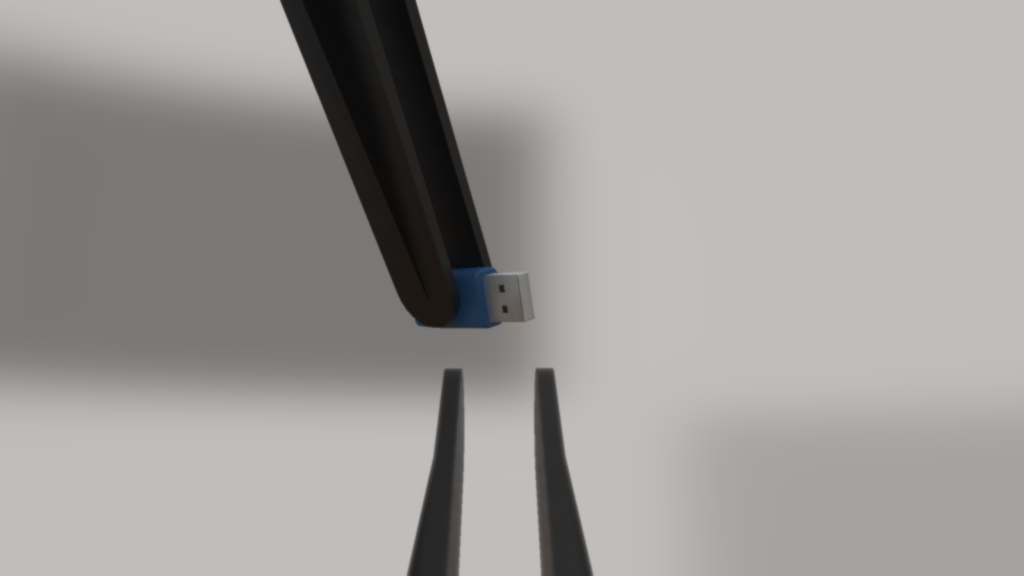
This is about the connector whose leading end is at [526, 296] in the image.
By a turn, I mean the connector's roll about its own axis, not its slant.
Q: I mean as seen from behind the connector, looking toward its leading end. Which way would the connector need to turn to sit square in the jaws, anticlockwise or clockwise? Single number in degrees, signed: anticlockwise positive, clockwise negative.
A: -14
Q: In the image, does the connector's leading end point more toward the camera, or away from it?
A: Toward
